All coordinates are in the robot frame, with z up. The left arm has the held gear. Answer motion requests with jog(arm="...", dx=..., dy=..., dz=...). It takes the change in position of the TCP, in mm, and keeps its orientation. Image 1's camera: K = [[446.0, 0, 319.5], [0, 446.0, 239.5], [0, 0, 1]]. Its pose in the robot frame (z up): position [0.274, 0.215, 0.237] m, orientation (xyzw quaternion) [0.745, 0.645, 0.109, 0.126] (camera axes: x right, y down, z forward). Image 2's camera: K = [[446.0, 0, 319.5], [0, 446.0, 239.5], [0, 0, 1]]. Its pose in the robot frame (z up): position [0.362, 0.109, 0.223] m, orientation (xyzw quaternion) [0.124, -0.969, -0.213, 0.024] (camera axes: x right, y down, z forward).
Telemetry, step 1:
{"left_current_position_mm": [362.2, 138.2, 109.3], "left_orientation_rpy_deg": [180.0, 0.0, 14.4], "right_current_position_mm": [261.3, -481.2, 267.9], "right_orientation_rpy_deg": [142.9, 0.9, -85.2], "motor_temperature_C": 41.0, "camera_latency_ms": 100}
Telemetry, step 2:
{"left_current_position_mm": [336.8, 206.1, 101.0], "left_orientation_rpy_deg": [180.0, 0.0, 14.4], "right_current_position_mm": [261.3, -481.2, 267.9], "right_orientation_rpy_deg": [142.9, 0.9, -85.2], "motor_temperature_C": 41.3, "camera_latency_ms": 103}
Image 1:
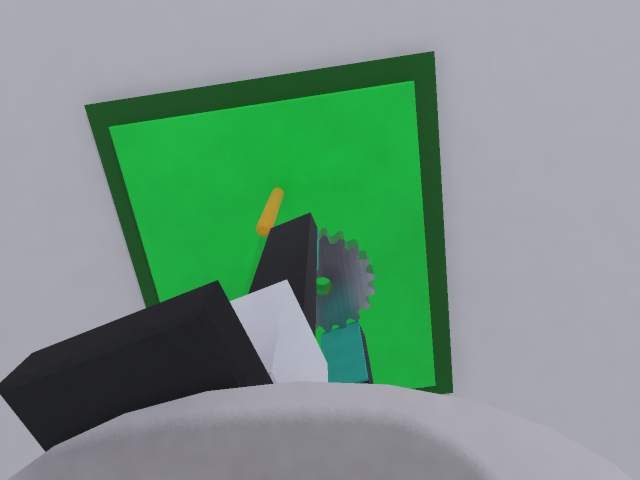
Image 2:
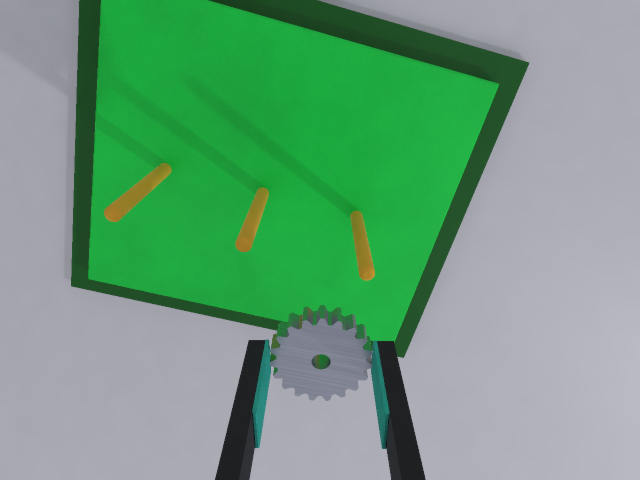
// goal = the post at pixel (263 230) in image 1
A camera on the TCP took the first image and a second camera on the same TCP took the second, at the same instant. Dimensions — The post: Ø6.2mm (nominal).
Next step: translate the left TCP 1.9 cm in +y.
jog(arm="left", dx=0.0, dy=19.0, dz=0.0)

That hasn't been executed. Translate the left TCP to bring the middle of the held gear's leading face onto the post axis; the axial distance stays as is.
jog(arm="left", dx=-12.8, dy=-20.7, dz=0.0)
